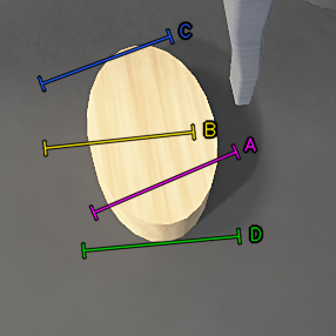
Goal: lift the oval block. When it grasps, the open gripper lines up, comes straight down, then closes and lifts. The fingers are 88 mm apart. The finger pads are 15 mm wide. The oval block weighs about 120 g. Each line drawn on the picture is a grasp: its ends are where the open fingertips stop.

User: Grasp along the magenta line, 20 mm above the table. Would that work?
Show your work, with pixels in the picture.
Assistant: Open fingertips: (93, 212) and (236, 151)
Way in: clear.
The fingers overlap it by 10 mm from their tips.
Width at the pads: 65 mm
Once gripped, the pads press on it about 15° from head-on.
Weight: about 120 g
Center of mass: (151, 140), 30 mm horizontally from the middle of where it's gripped
The pads can hold that.
Answer: Yes
